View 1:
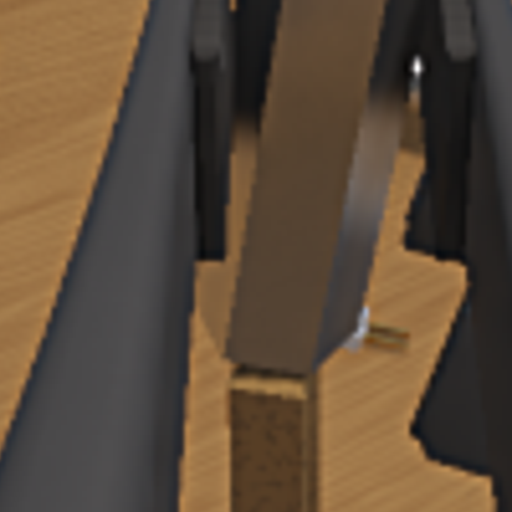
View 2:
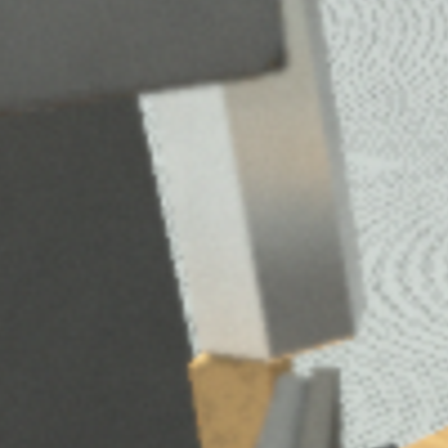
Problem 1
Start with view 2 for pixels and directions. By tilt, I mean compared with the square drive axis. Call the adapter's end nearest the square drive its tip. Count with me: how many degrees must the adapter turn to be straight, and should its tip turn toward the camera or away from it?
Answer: 8 degrees, toward the camera.
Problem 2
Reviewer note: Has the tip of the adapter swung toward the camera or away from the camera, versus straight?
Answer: The tip has swung 8° away from the camera.
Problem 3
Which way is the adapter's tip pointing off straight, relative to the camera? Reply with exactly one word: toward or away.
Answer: away
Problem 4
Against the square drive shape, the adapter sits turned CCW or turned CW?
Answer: CCW
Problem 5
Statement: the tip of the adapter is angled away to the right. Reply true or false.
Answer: true
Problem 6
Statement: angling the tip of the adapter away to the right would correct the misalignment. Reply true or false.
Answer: false
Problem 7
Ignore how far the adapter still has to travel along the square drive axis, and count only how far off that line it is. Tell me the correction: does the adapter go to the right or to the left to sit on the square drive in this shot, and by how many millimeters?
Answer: To the left, 3.6 millimeters
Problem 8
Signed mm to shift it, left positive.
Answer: 3.6 mm
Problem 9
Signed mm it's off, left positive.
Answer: -3.6 mm
